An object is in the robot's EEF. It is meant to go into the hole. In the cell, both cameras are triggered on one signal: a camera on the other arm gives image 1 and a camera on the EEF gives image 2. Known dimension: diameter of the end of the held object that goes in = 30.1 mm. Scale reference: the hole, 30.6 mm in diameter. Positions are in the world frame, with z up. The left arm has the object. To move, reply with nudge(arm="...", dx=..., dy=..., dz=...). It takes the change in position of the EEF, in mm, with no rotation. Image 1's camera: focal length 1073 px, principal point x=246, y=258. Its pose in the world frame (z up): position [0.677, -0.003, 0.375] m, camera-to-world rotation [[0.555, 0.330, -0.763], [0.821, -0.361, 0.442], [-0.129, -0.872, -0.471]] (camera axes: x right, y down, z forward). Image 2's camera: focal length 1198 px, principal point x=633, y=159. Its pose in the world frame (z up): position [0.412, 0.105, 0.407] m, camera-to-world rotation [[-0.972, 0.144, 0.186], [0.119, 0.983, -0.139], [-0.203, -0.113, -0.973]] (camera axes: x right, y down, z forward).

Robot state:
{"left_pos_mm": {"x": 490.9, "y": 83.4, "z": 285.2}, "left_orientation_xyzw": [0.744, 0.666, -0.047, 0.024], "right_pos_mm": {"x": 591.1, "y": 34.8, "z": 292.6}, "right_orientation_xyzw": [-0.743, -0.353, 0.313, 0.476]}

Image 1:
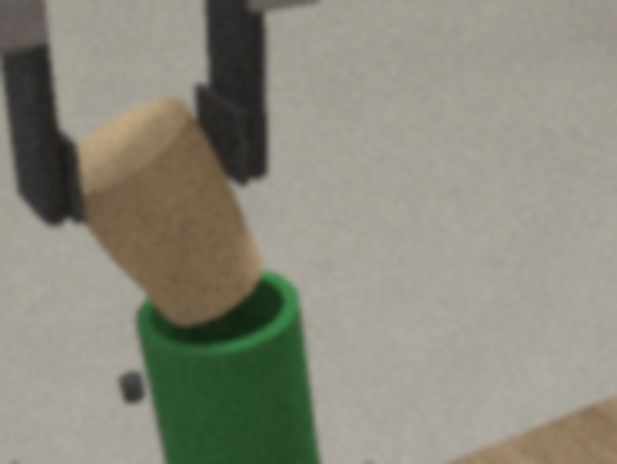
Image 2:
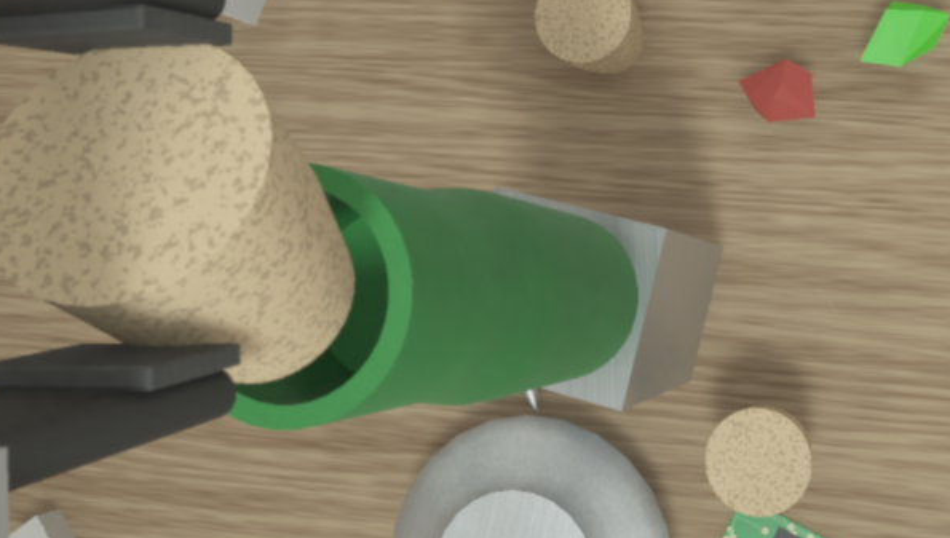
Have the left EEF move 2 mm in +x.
nudge(arm="left", dx=2.0, dy=0.0, dz=0.0)
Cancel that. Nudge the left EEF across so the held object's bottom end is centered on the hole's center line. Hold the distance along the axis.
nudge(arm="left", dx=0.0, dy=0.0, dz=0.0)
